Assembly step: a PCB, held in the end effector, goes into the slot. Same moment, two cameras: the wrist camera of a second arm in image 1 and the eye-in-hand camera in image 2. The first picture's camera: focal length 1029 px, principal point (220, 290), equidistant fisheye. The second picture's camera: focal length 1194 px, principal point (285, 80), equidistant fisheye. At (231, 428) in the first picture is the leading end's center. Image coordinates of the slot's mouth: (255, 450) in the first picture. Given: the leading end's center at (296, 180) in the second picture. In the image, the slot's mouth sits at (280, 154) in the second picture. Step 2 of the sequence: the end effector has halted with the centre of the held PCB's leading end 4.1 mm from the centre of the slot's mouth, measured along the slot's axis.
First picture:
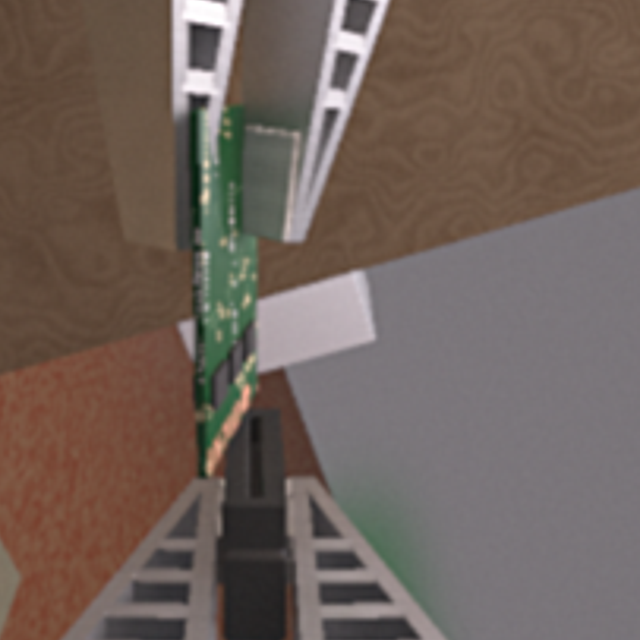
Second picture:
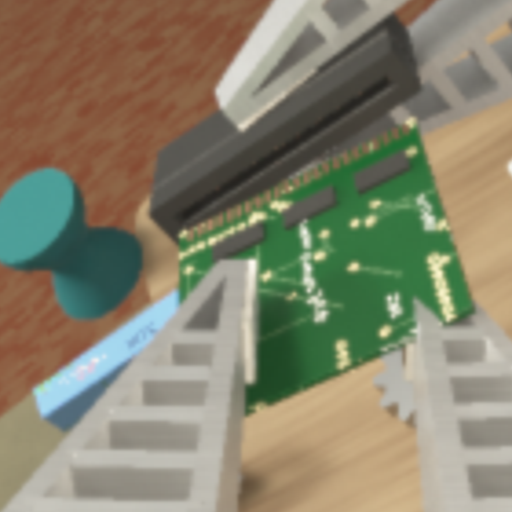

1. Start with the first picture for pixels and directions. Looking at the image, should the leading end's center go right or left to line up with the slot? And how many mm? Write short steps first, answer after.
Leading end at (231, 428), slot at (255, 450)
Gap along the axis ≈ 4.1 mm
Pushed straight in, it lands at (231, 450)
Its miss has a component of 23.7 px left
Scale that way ≈ 5.75 px/mm
Offset = 23.7 / 5.75 = 4.1 mm
=> Right, 4.1 mm
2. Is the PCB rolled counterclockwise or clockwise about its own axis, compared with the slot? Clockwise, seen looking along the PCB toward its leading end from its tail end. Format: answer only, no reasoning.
Clockwise
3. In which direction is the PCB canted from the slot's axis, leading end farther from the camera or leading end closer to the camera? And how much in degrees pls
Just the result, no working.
Farther, 3 deg
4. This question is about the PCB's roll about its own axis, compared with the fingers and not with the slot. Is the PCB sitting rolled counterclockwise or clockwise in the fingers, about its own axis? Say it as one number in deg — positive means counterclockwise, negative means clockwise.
27
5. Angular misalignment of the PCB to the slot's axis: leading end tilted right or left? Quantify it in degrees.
Right, 1 deg
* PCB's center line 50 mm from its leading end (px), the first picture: (226, 136)
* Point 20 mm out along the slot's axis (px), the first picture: (255, 337)
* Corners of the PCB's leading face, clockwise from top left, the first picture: (249, 388), (257, 388), (208, 479), (197, 478)
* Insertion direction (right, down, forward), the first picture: [0.01, 0.99, 0.14]
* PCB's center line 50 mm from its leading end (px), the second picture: (318, 358)
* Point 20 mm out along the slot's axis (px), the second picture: (281, 217)
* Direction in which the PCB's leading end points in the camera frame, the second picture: [-0.06, -0.45, 0.89]
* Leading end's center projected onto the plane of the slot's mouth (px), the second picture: (296, 168)
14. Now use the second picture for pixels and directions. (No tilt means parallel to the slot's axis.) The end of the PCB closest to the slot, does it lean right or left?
It leans left.
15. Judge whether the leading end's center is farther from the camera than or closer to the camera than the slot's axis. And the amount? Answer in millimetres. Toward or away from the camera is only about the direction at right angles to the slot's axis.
Farther, 3.1 mm
